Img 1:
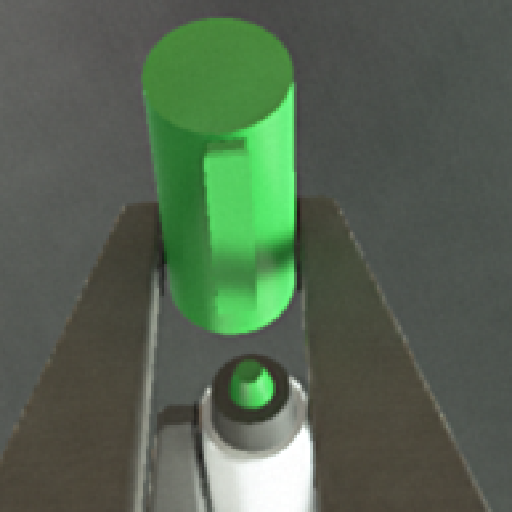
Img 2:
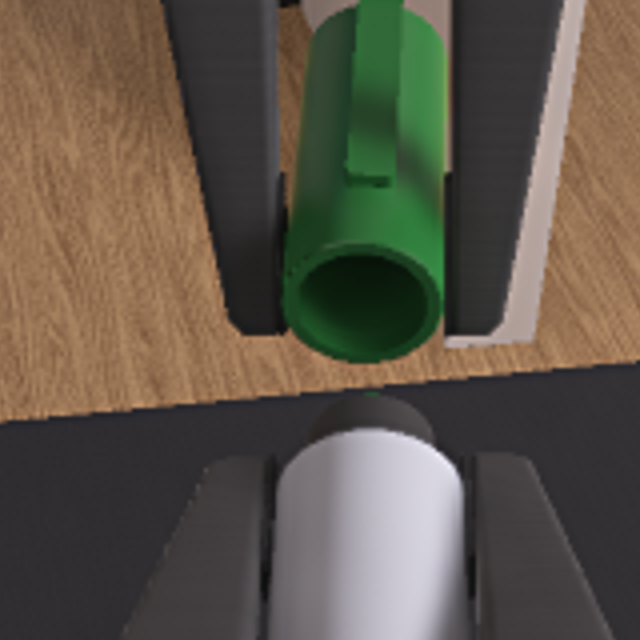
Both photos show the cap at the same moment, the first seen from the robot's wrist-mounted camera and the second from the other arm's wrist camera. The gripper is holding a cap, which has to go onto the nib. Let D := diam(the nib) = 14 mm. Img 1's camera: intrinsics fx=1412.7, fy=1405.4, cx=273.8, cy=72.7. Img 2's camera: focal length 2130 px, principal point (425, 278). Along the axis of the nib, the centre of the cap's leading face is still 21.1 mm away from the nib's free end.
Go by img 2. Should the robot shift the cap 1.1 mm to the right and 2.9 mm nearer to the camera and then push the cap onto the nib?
Not yet. Tilt the cap's back end 3.1° further from the camera, pivoting on its leading end. Then make that move, and push it straight on.
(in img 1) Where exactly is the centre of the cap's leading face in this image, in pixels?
(232, 279)
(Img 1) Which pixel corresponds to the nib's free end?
(249, 371)
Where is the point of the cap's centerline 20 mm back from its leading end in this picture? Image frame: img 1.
(226, 202)
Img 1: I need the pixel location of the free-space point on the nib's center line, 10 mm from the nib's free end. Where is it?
(245, 337)
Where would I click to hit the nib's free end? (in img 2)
(371, 409)
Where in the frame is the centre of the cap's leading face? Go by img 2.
(362, 305)
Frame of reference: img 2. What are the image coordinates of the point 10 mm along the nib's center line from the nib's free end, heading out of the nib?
(372, 347)
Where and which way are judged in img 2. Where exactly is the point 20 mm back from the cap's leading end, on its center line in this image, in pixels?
(368, 194)
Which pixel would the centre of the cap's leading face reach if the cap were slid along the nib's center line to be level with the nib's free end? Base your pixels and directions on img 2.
(359, 431)
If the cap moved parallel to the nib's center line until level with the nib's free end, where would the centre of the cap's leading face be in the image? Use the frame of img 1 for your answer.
(241, 355)
